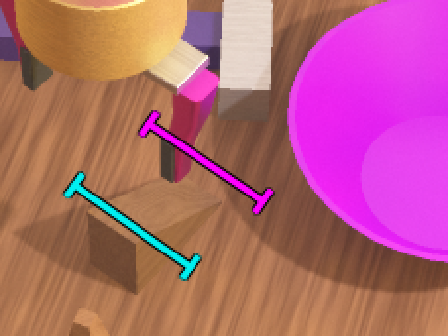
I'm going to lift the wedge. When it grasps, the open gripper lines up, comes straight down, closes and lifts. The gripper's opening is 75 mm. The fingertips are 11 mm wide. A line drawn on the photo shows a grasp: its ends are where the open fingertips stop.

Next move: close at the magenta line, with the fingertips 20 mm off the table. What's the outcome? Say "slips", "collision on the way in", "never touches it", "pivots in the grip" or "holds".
never touches it
